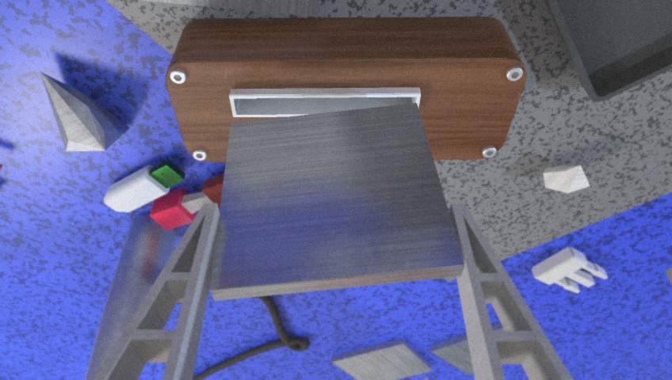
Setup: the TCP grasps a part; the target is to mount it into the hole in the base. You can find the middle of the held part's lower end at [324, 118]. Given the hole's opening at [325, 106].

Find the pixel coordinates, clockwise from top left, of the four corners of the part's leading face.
[230, 122], [416, 102], [416, 114], [234, 133]
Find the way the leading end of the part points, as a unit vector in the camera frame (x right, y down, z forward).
[-0.06, -0.73, 0.68]
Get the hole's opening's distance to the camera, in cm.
17.5 cm
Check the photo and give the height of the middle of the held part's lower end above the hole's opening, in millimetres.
11 mm
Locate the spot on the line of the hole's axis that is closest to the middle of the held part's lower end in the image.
[325, 125]
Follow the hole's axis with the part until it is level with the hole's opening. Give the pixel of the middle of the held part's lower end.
[324, 98]
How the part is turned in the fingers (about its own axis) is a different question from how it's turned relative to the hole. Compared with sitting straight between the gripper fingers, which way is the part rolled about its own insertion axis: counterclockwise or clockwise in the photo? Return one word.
counterclockwise
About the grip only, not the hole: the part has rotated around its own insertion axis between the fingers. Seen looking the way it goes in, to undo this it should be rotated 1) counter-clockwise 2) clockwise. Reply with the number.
2
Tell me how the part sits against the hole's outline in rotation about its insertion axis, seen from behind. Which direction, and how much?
Counterclockwise, 5 degrees
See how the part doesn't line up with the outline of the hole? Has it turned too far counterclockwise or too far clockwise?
counterclockwise
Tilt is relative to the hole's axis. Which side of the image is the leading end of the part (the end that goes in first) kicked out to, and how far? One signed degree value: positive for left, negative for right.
3°
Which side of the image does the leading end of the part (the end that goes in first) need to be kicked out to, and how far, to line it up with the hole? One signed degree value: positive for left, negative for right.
-3°
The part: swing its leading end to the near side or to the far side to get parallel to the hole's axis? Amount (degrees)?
0°
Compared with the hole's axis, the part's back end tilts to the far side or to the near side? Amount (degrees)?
0°
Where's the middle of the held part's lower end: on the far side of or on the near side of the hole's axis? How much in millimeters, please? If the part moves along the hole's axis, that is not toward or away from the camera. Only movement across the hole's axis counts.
near side, 3 mm
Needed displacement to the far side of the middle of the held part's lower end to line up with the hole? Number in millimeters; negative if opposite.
3
